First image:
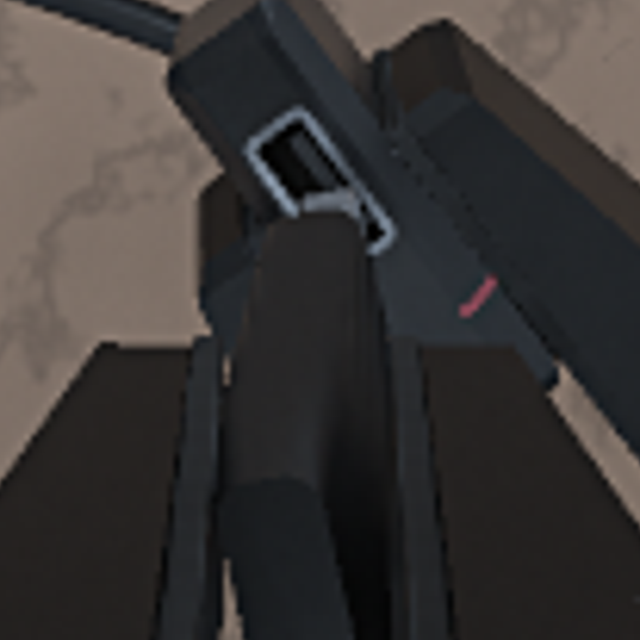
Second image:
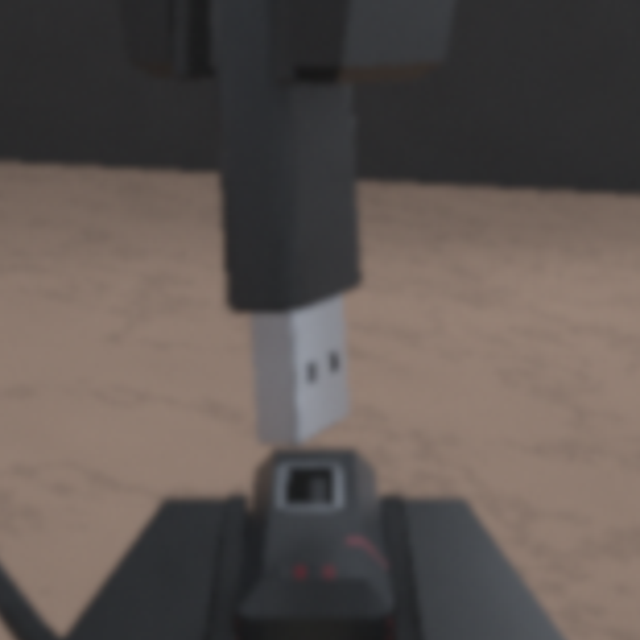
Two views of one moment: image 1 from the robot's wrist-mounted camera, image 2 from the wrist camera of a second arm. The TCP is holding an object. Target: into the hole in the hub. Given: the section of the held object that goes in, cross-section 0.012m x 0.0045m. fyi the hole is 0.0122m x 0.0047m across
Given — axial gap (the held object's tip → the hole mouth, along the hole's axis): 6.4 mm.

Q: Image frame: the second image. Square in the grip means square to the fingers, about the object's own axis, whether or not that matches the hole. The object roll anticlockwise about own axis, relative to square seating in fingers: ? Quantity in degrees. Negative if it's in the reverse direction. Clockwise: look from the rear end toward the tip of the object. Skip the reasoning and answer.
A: +13.0

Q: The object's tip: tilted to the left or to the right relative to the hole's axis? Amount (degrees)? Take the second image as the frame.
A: Right, 3.6 degrees

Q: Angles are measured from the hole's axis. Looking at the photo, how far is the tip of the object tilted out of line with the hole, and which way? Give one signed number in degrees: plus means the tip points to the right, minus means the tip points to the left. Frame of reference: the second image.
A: 3.6°

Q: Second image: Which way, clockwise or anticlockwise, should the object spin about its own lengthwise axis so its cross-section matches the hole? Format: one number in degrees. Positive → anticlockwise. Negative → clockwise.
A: +23.9

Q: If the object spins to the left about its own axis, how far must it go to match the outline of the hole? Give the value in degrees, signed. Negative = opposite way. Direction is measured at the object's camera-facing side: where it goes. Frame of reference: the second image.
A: -23.9

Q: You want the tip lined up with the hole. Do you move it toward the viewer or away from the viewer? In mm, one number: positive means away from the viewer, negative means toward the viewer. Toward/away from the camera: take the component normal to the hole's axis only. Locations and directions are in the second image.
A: +4

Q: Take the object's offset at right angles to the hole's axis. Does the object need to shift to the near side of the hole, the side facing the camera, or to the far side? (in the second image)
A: far
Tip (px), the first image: (345, 264)
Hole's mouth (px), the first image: (320, 191)
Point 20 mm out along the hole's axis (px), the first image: (319, 291)
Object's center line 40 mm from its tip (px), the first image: (302, 528)
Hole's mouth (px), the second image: (309, 486)
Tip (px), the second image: (304, 429)
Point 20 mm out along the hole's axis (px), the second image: (310, 274)
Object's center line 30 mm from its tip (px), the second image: (286, 109)
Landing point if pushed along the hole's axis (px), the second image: (304, 499)
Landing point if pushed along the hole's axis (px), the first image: (344, 234)

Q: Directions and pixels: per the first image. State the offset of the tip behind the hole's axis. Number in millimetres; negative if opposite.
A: +4

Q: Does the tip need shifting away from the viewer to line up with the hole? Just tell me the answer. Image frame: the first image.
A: No

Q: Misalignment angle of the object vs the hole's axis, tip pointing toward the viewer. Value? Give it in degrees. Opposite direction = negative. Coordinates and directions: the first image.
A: +0.3

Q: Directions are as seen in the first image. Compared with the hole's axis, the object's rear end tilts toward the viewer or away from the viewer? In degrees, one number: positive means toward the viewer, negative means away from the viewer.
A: -0.3

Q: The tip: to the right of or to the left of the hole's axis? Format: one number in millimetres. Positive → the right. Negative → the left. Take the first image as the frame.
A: +2

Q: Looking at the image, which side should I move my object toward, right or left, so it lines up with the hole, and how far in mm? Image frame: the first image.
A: Left, 2 mm
